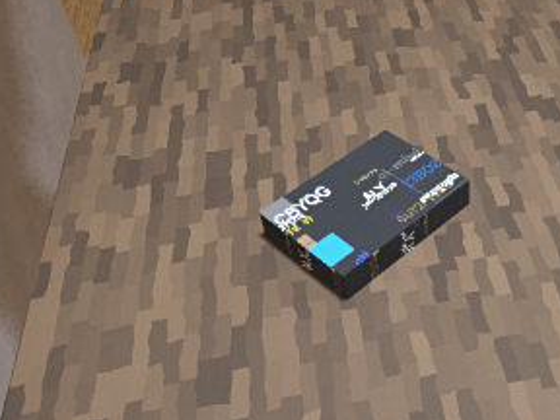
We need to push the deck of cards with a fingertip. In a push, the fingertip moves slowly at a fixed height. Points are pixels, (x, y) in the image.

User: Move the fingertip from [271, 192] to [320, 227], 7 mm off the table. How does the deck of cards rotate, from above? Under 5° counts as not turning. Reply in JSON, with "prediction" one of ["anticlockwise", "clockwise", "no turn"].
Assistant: {"prediction": "anticlockwise"}
